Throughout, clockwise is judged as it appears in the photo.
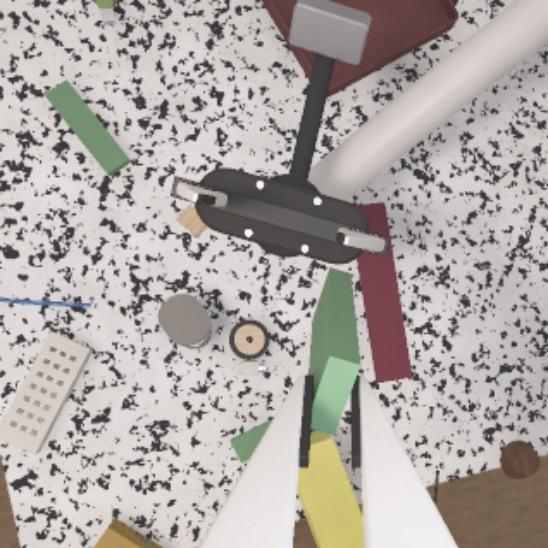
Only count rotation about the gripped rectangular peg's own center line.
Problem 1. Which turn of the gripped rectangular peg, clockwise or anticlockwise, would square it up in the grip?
Anticlockwise

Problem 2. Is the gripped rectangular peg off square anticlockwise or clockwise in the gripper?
Clockwise
